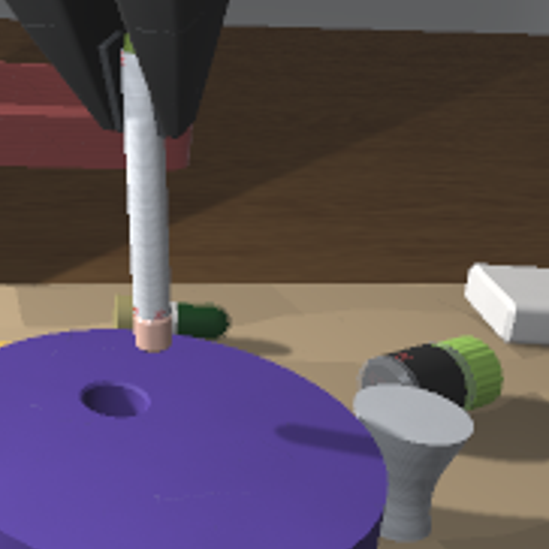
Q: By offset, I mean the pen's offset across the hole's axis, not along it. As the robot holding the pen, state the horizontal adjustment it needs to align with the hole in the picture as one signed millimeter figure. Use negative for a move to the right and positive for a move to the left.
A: +8 mm
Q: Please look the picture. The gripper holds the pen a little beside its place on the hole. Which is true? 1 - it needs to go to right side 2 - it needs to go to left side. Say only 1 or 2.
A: 2
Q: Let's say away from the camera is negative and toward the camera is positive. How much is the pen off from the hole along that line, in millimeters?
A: +3 mm
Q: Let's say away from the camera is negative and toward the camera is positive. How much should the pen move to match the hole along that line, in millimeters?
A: -3 mm
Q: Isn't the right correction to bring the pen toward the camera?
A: No
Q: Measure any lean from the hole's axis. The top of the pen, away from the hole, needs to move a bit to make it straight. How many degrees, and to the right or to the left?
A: 8° to the right
